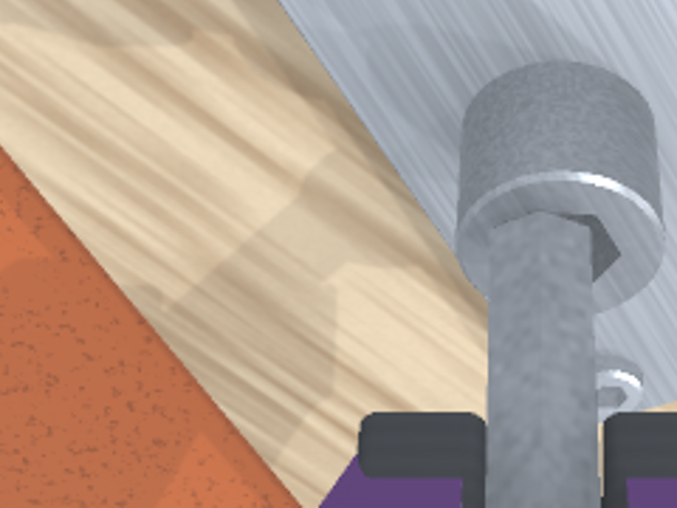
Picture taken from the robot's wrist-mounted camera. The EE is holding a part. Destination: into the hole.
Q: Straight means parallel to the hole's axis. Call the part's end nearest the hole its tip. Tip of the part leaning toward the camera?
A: Yes
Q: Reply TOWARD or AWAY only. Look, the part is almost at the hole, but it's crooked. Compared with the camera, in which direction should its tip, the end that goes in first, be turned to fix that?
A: AWAY
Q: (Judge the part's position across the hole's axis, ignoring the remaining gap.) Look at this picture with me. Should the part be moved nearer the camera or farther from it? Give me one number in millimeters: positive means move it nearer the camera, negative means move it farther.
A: -2 mm
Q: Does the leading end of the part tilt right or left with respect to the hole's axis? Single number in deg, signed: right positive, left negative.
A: 0
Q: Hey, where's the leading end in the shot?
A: [539, 239]
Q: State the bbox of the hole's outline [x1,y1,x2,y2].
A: [502, 212, 618, 289]
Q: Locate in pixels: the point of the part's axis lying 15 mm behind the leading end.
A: [542, 455]
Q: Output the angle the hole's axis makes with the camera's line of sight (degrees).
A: 51°
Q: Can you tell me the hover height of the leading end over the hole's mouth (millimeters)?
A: 1 mm
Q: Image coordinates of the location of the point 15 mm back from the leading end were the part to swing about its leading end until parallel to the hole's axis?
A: [540, 440]
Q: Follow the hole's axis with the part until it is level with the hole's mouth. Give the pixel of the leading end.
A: [539, 233]
